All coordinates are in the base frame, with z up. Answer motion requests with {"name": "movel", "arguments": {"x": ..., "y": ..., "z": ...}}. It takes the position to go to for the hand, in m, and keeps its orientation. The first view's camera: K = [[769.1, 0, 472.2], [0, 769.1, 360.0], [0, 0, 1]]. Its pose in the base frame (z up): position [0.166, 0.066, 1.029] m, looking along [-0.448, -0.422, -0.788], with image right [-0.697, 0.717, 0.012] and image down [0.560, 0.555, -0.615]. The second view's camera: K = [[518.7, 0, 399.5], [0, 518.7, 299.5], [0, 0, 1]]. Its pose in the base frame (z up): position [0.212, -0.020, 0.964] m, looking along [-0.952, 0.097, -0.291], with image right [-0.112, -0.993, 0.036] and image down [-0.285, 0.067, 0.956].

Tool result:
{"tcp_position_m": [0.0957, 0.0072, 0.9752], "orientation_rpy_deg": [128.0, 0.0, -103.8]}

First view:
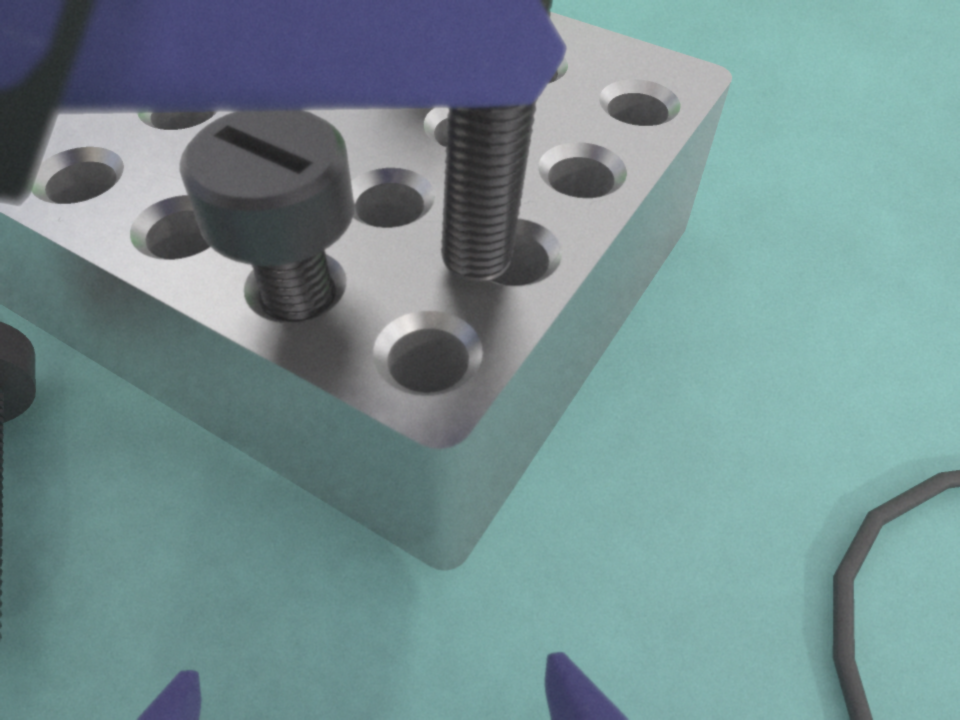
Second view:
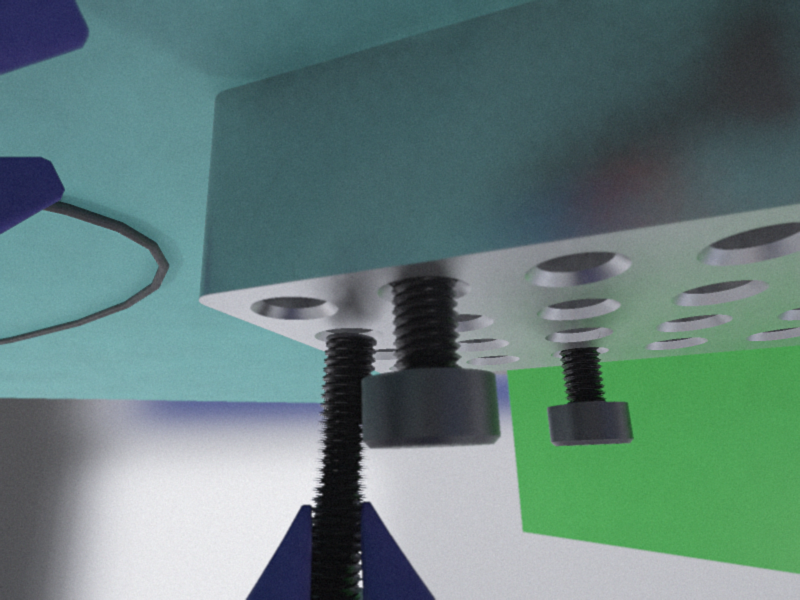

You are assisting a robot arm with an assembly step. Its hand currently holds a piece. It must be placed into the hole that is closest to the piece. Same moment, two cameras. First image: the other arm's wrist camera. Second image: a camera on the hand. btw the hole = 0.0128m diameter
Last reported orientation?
[128.0, 0.0, -103.8]
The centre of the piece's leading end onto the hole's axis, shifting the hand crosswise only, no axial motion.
{"name": "movel", "arguments": {"x": 0.0885, "y": 0.0092, "z": 0.9752}}
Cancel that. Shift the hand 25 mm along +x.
{"name": "movel", "arguments": {"x": 0.1207, "y": 0.0072, "z": 0.9752}}
